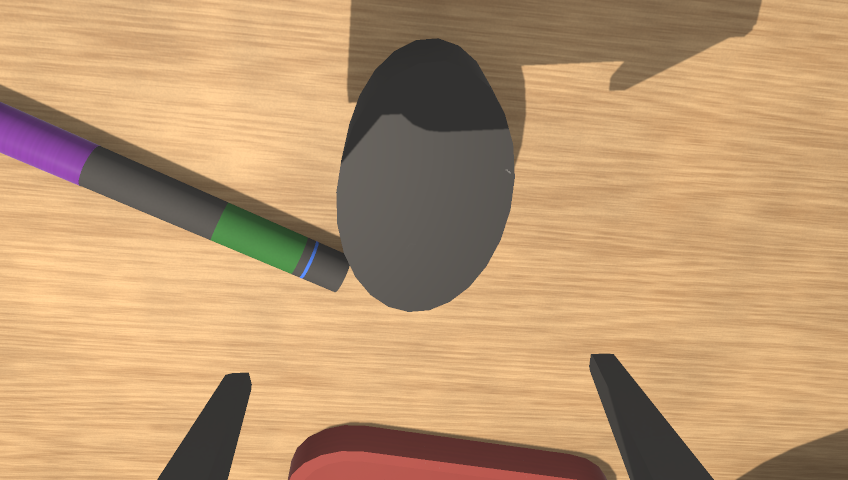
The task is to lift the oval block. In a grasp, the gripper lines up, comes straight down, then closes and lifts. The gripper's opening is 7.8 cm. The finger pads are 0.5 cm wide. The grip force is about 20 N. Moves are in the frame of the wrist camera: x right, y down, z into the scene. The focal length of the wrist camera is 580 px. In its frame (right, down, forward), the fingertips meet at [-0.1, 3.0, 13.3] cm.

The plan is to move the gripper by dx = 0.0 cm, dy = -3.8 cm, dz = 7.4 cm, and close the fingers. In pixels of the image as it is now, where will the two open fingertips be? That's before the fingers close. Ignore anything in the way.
[313, 221] and [531, 211]

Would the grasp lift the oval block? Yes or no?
Yes
